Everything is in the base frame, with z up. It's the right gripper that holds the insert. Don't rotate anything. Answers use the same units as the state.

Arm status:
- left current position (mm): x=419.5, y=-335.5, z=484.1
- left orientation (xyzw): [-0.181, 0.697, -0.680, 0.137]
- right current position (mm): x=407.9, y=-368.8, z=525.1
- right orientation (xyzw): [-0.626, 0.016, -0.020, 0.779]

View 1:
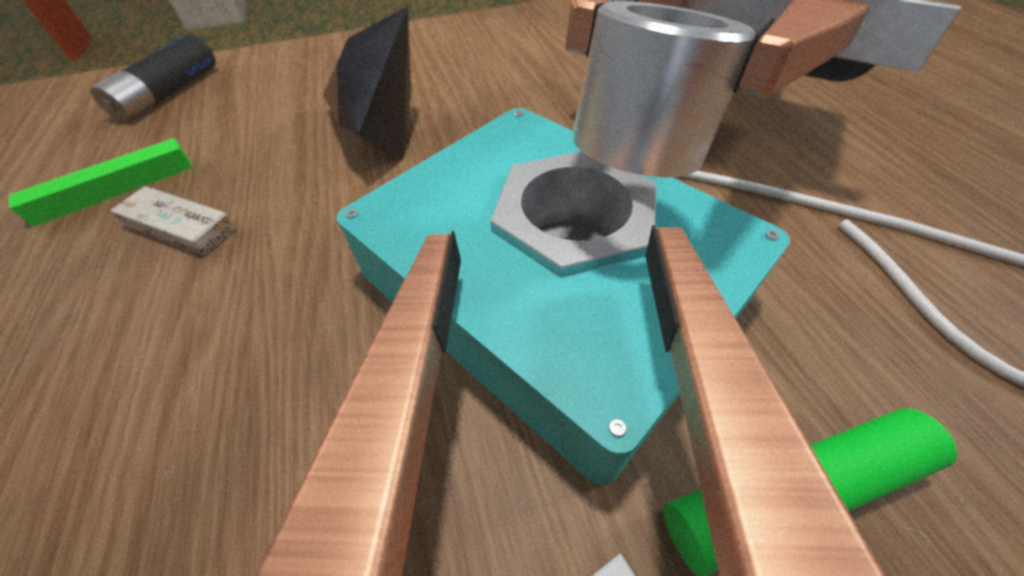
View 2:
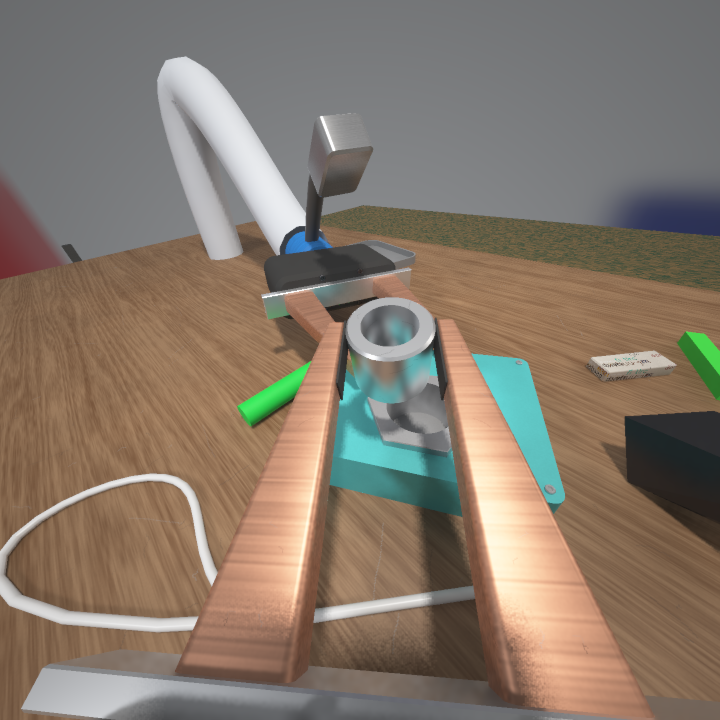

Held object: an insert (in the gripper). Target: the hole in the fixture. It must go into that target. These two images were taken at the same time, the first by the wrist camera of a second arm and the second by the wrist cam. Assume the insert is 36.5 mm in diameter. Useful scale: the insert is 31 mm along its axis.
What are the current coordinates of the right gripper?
x=407.9, y=-368.8, z=525.1
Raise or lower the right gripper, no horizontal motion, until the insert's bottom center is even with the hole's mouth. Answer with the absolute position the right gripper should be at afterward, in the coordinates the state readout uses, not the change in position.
x=407.9, y=-368.8, z=499.5
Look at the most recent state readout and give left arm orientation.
[-0.181, 0.697, -0.680, 0.137]
